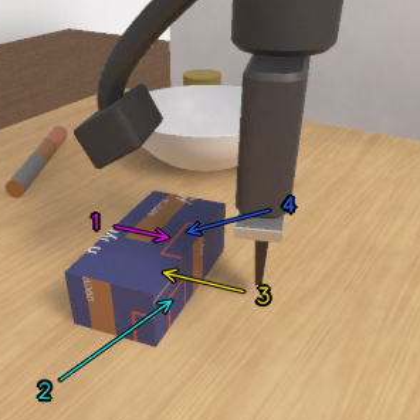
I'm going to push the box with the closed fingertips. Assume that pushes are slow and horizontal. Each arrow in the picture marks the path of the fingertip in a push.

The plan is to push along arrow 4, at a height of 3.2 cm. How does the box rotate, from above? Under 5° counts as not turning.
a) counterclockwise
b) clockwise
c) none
a
